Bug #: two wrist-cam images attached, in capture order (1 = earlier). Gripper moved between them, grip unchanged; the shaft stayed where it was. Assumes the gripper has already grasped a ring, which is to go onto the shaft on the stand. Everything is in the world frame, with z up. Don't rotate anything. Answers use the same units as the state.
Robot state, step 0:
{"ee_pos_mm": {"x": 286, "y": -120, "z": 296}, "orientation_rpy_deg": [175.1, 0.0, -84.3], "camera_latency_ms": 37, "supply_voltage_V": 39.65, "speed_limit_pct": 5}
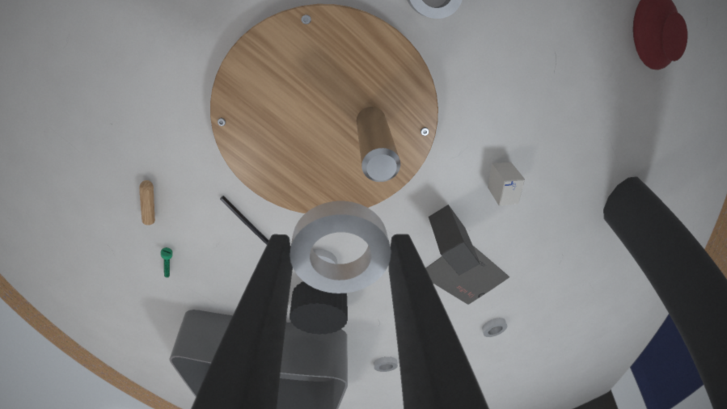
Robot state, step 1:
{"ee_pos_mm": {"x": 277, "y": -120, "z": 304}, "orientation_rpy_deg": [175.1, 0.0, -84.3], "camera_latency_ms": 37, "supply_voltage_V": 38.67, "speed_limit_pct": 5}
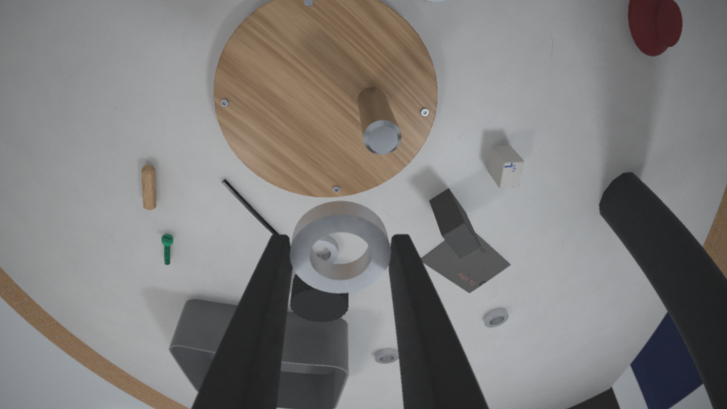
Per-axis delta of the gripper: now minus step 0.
{"x": -9, "y": 0, "z": 8}

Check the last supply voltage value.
38.67 V
